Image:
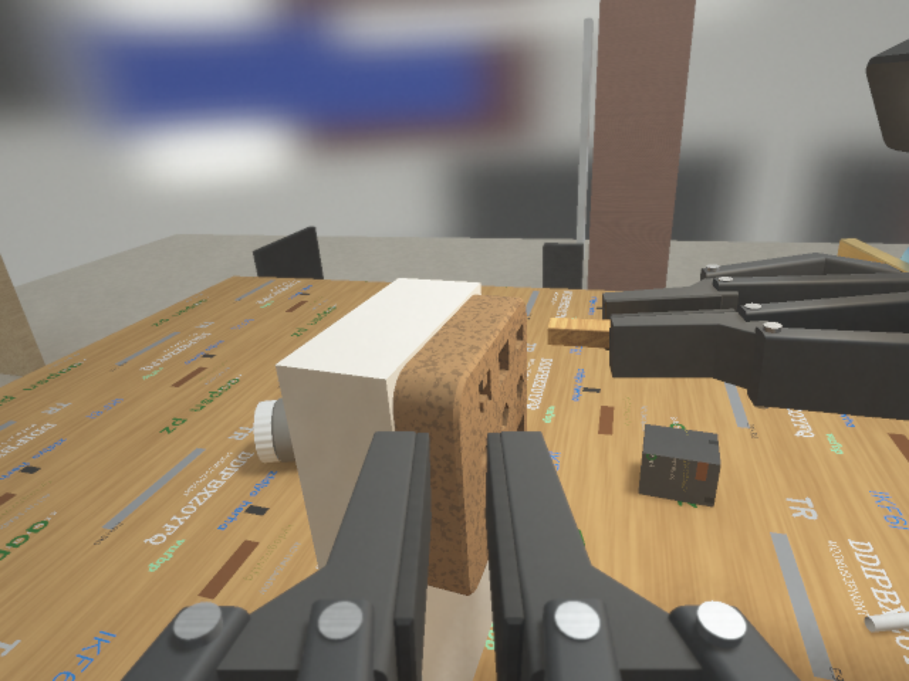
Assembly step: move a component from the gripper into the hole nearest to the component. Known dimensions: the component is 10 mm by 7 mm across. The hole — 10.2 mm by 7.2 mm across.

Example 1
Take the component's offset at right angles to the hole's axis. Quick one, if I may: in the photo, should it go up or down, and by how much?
Down, 3 mm

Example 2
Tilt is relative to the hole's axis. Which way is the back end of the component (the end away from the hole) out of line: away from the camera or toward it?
Away from the camera
